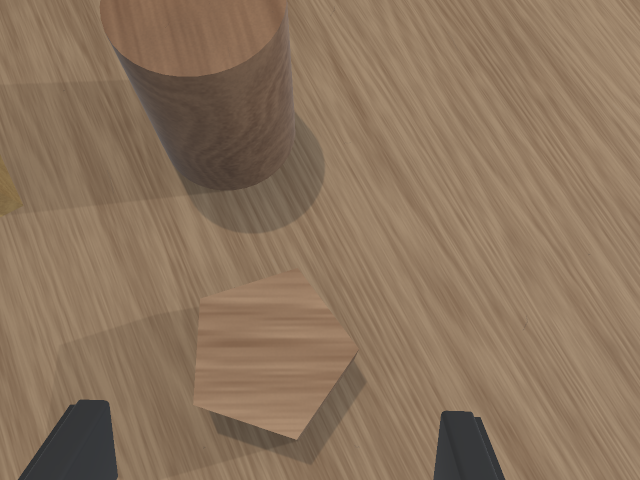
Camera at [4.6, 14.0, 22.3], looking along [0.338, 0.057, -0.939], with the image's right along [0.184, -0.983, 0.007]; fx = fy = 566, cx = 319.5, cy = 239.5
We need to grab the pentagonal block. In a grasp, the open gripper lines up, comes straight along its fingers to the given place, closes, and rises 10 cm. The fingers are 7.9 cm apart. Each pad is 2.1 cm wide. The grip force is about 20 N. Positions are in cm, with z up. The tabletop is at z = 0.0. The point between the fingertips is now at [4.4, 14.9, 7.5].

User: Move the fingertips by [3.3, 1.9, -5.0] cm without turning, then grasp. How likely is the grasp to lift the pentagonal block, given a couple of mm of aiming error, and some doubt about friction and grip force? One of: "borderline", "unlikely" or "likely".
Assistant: likely

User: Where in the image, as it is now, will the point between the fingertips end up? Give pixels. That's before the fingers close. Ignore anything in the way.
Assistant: [251, 335]

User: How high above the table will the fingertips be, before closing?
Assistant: 2.5 cm

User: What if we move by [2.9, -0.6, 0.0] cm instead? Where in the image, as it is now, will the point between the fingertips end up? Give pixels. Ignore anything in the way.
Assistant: [322, 332]

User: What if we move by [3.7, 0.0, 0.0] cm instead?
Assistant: [304, 301]
